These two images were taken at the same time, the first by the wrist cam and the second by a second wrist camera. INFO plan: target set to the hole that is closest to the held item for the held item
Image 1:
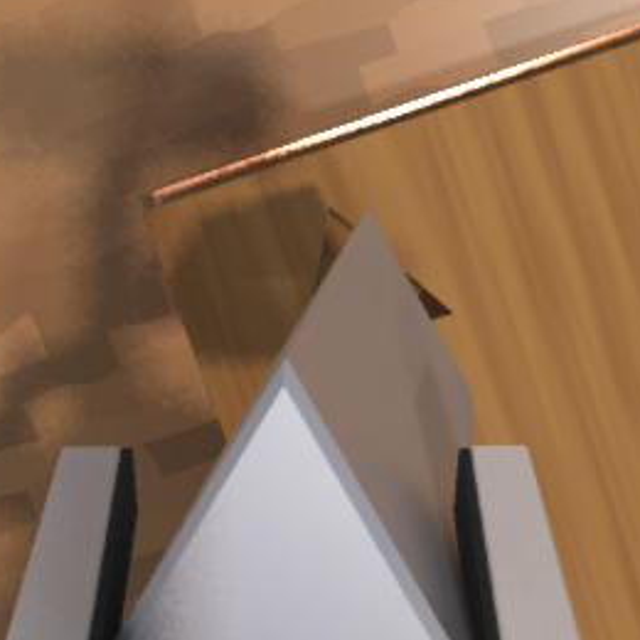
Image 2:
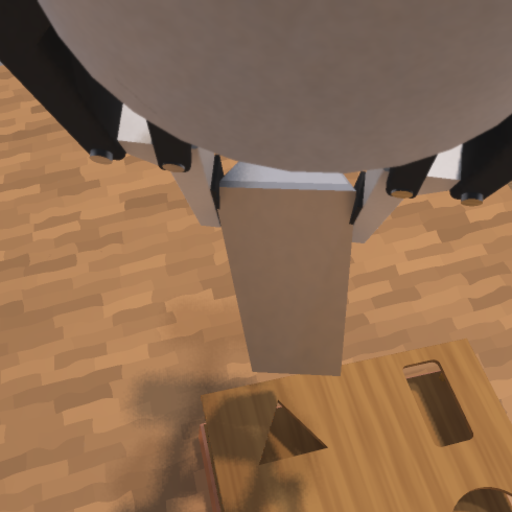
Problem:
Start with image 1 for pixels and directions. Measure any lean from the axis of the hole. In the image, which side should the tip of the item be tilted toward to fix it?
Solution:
Left
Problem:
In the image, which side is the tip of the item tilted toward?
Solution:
Right
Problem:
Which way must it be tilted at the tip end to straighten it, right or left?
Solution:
left
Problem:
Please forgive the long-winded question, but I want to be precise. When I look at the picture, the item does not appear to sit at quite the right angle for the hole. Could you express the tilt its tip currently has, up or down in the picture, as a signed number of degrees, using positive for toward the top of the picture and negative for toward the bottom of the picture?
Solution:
+2°
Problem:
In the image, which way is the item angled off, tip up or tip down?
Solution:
Tip up
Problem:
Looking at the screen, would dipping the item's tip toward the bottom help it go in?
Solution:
Yes
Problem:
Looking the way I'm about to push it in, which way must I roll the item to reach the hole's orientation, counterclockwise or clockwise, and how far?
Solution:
Counterclockwise, 20°.
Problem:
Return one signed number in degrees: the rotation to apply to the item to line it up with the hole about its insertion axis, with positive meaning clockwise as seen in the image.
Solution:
-20
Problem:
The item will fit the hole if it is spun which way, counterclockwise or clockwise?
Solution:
counterclockwise
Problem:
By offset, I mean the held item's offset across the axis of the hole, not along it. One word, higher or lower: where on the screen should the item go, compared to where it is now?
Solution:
lower
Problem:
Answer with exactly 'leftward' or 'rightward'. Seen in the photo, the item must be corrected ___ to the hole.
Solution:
rightward
